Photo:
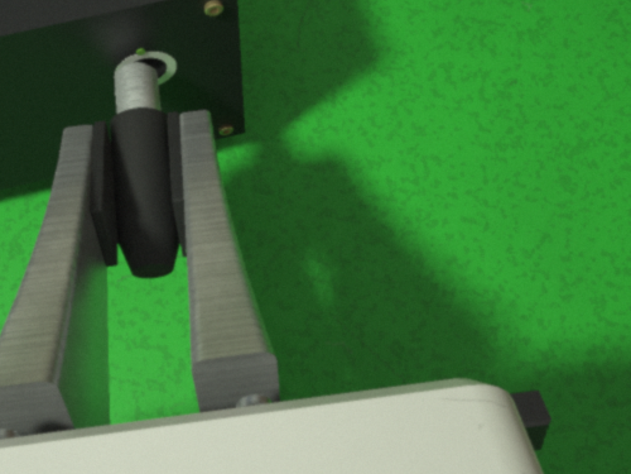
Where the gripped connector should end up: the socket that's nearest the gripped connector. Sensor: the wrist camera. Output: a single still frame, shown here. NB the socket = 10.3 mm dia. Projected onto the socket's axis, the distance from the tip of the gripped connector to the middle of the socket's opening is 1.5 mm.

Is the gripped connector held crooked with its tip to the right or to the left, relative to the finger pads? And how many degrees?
0°
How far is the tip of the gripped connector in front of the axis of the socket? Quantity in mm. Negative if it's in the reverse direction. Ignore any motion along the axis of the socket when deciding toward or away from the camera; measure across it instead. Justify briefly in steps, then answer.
Tip at (135, 70), socket at (145, 70)
Gap along the axis ≈ 1.5 mm
Pushed straight in, it lands at (134, 65)
Its miss has a component of 7.4 px toward the viewer
Scale that way ≈ 2.44 px/mm
Offset = 7.4 / 2.44 = 3.0 mm
Final answer: 3.0
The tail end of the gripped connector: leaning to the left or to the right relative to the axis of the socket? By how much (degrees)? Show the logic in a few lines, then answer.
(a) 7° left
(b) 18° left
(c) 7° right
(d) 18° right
Tip at (135, 70)
30 mm back along its center line: (145, 187)
If it were straight, that would be at (161, 185)
The difference has a component of 16.1 px to the left
At about 4.64 px/mm, that's 16.1 / 4.64 = 3.5 mm
Its tail end leans asin(3.5 / 30) = 7° that way, so its tip points to the right
Final answer: a
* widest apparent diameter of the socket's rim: 44 px
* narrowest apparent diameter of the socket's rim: 25 px
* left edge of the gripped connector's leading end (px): (120, 72)
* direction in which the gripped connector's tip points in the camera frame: [-0.13, -0.91, 0.40]
